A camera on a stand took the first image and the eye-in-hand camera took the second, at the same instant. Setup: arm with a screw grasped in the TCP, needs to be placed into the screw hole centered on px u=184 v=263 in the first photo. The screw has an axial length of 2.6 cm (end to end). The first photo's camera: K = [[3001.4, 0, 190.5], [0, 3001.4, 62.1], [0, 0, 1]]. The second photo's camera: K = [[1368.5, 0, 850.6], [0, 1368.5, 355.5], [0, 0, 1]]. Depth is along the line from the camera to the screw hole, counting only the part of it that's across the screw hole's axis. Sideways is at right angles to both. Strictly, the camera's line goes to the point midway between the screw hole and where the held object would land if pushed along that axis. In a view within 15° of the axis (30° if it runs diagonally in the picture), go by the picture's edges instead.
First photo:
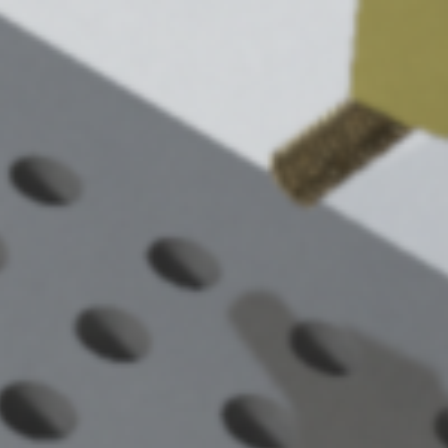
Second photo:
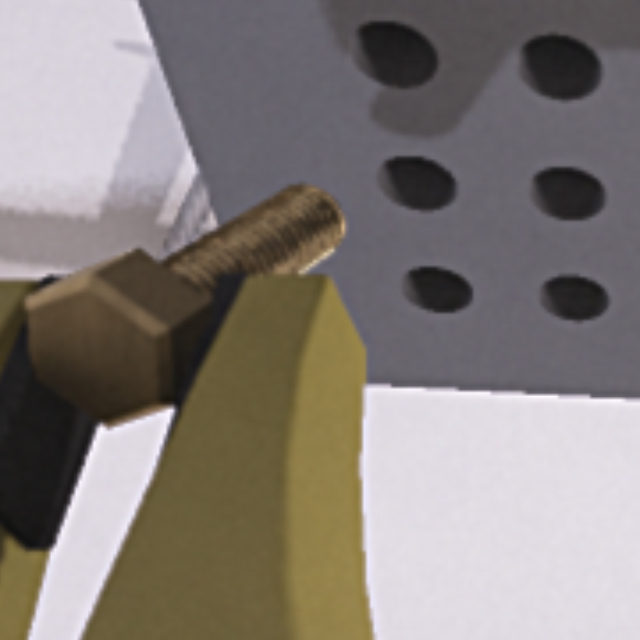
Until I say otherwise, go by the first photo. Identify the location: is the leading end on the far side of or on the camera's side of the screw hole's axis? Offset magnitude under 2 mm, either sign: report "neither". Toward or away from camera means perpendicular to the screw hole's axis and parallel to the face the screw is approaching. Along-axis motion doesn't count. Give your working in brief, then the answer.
The first photo: leading end at x=290, y=180, screw hole at x=184, y=263
The second photo: leading end at x=311, y=218, screw hole at x=417, y=183
Let g be the gap along the axis, d the offset away from the first photo's camera, and s the offset to the right in the first photo
s ≈ 5.7 mm
In the first photo it looks 9.8 mm out along the axis: 0.79 g + 0.61 d - 0.01 s = 9.8
In the second photo it looks -7.0 mm across the axis (right is positive): -0.87 d - 0.5 s = -7.0
Solving: g = 8.8 mm, d = 4.8 mm
Final answer: far side
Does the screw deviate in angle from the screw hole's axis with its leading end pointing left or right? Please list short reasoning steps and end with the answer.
Leading end at x=290, y=180
10 mm back along its center line: x=379, y=115
If it were straight, that would be at x=328, y=88
The difference has a component of 58.0 px right
At about 12.14 px/mm, that's 58.0 / 12.14 = 4.8 mm
Its rear end leans asin(4.8 / 10) = 29° that way, so its leading end points left
Final answer: left
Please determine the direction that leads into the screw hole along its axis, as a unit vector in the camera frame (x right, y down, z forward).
[-0.29, 0.78, 0.56]
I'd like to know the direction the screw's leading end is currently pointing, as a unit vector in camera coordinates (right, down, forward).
[-0.72, 0.55, 0.41]
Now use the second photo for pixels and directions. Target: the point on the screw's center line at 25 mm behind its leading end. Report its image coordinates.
x=108, y=348
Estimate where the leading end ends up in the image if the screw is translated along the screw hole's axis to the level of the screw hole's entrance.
x=334, y=141
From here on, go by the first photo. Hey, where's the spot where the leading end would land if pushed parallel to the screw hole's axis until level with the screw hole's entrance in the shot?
x=259, y=256
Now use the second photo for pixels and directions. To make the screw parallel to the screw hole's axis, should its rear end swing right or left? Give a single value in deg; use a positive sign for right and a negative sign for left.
20
